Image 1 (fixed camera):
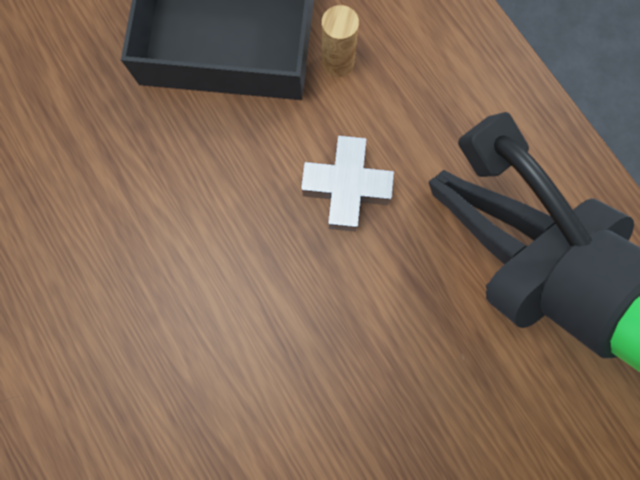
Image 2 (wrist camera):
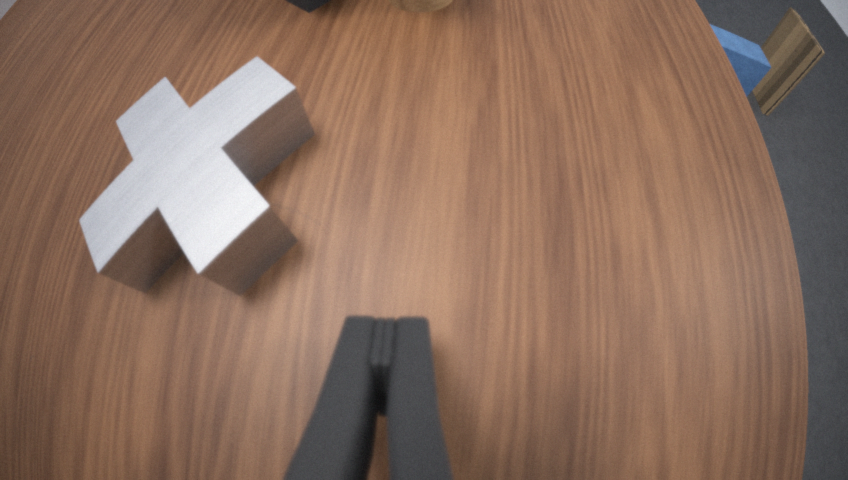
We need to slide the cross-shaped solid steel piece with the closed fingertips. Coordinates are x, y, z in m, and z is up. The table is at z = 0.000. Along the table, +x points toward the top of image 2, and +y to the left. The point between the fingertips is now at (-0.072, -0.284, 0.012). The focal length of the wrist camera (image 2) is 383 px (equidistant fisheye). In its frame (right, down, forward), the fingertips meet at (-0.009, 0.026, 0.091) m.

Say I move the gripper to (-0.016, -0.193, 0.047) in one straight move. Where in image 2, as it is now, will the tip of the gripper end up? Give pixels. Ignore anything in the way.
(92, 112)

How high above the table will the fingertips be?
0.047 m

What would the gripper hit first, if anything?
The cross-shaped solid steel piece

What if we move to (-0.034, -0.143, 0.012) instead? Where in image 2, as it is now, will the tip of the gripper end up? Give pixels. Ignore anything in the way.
(60, 218)
